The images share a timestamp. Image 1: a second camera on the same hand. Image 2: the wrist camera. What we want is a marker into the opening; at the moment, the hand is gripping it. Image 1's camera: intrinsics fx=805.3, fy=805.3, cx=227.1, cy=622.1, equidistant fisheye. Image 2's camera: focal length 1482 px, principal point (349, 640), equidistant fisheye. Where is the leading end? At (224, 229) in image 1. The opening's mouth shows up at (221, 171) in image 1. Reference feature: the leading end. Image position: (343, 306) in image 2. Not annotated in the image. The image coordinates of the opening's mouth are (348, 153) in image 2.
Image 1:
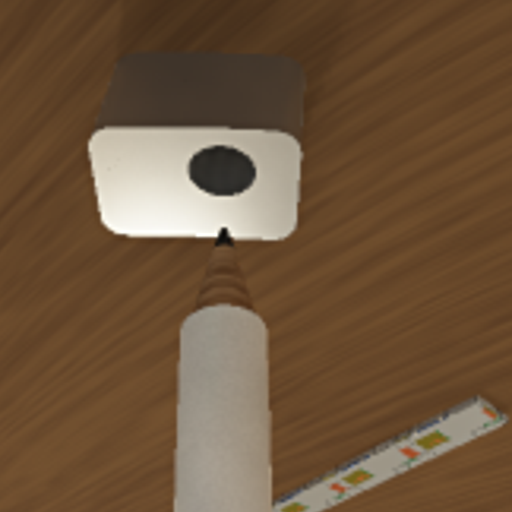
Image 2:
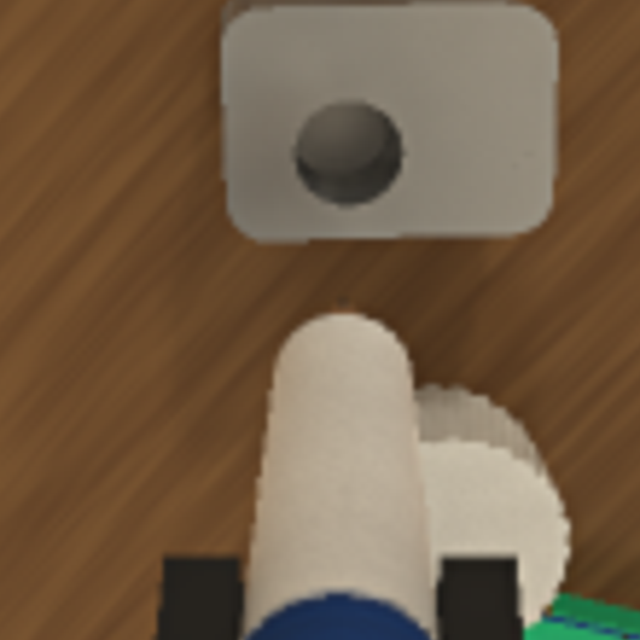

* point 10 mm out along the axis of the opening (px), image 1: (218, 195)
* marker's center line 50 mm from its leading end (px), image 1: (223, 416)
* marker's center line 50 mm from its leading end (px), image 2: (342, 441)
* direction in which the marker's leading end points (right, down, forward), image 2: [0.00, -0.50, 0.86]
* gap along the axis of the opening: 38.2 mm
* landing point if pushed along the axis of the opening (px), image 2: (325, 237)
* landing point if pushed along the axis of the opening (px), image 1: (237, 130)
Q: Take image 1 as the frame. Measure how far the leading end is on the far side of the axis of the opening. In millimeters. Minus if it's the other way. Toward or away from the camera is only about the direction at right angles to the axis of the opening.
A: -14.5
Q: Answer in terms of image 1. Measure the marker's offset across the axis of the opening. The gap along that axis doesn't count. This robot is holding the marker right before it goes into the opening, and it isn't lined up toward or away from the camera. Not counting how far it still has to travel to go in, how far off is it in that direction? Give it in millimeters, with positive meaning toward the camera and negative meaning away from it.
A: +14.5 mm
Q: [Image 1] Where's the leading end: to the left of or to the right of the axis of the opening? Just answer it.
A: right
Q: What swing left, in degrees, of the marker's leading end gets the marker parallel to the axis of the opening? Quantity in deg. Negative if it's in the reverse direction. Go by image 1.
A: -5
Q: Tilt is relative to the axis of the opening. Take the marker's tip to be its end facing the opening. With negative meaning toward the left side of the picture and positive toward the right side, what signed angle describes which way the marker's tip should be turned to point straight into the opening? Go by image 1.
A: +5°
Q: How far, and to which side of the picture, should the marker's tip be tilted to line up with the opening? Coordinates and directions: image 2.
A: 5° to the left
